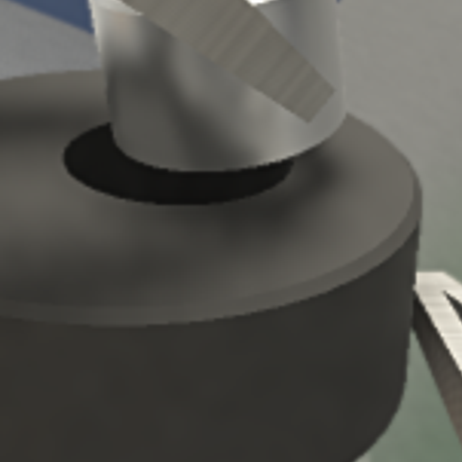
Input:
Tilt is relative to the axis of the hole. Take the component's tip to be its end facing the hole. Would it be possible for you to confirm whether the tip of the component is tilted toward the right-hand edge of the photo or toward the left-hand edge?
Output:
It is tilted toward the right-hand edge.
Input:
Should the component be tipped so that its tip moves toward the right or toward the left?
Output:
Its tip should move toward the left.
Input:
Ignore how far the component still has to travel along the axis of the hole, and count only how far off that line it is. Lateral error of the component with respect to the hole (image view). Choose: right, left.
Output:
Right
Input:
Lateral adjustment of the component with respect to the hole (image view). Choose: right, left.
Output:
Left
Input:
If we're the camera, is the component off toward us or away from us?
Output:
toward us
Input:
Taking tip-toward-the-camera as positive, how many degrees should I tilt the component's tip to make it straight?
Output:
4 degrees
